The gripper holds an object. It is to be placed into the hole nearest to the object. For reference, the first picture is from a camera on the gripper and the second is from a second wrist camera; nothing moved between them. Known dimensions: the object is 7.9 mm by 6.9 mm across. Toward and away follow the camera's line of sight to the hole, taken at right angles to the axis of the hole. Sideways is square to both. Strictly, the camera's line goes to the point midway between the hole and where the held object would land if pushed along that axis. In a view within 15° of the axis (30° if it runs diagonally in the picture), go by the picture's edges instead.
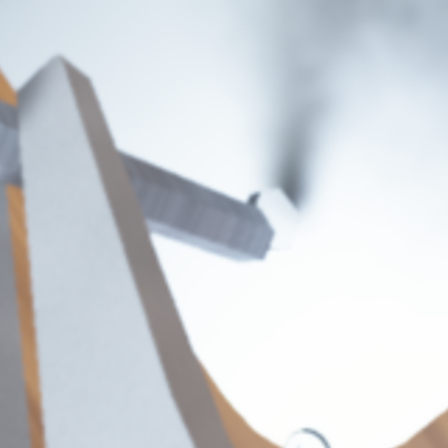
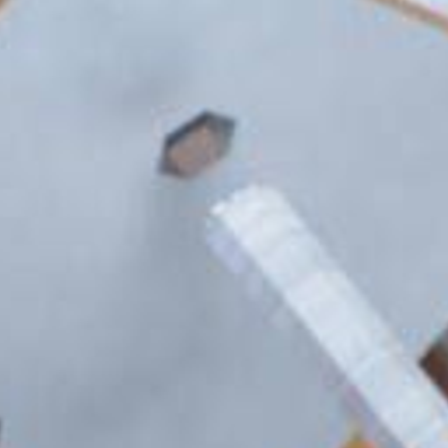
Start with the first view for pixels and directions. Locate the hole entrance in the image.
(269, 220)
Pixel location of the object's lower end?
(250, 236)
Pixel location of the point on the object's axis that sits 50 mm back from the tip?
(35, 154)
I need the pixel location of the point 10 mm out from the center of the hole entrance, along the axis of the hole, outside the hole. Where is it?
(241, 226)
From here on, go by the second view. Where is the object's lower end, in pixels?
(235, 207)
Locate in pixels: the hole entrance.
(197, 146)
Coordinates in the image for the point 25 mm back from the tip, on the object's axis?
(399, 412)
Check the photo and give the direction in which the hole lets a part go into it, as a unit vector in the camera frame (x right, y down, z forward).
[-0.58, -0.66, 0.48]
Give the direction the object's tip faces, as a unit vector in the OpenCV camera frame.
[-0.63, -0.74, 0.23]
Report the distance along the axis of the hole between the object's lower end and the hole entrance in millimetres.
9.5 mm
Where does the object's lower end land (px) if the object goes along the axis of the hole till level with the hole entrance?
(186, 142)
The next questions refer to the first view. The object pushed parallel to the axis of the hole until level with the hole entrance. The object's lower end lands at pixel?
(277, 230)
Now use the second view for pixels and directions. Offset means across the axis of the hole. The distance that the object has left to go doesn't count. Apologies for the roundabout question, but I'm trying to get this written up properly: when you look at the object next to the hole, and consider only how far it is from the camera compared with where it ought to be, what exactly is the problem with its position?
It's too close to the camera
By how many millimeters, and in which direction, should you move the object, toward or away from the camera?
1.5 mm away from the camera
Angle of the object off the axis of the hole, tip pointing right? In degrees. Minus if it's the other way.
-1
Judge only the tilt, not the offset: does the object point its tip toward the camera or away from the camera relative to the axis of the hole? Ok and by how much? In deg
toward, 15°
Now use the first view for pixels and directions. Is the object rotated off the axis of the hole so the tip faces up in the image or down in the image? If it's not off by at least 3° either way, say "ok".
down
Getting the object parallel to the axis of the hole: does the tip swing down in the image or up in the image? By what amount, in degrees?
up, 15°
